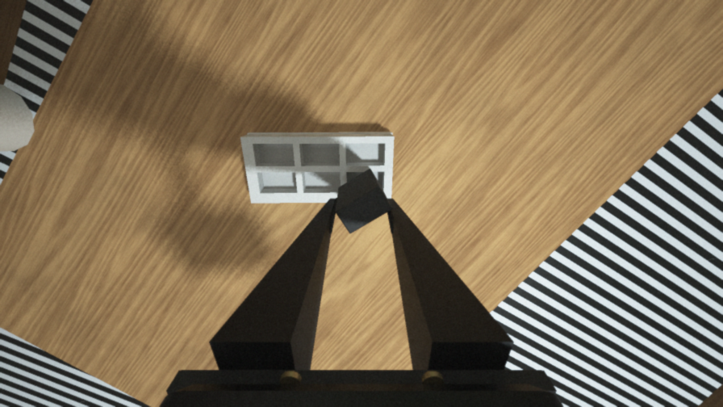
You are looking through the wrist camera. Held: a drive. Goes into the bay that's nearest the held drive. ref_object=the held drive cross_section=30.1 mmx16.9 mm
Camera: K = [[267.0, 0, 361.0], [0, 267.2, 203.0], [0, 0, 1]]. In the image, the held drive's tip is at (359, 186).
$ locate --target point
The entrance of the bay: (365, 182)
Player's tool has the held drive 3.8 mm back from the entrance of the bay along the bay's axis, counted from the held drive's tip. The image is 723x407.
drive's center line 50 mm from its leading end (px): (362, 204)
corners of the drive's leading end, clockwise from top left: (340, 187), (369, 169), (379, 185), (349, 202)
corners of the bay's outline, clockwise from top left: (346, 171), (384, 171), (383, 192), (346, 192)
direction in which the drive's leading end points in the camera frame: [-0.05, -0.29, 0.95]
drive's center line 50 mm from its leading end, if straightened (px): (360, 210)
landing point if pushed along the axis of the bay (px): (359, 184)
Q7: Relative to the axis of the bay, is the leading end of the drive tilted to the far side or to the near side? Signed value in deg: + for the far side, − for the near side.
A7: 5
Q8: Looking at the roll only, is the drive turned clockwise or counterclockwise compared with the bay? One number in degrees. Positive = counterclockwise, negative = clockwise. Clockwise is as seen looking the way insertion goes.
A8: 31
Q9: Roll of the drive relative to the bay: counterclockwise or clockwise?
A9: counterclockwise
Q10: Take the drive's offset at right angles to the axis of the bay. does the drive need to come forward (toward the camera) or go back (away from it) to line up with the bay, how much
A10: forward, 2 mm
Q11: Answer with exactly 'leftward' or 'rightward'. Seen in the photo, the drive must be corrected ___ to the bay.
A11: rightward
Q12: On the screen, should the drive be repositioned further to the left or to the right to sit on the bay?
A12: It should be repositioned further to the right.
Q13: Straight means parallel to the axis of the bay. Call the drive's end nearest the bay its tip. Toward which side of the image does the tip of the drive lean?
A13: Left
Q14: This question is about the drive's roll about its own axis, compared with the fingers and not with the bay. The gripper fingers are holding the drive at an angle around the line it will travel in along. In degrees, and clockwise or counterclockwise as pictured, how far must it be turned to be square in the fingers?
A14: 31 degrees, clockwise
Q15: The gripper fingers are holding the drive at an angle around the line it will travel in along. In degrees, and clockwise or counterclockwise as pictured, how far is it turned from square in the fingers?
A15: 31 degrees, counterclockwise
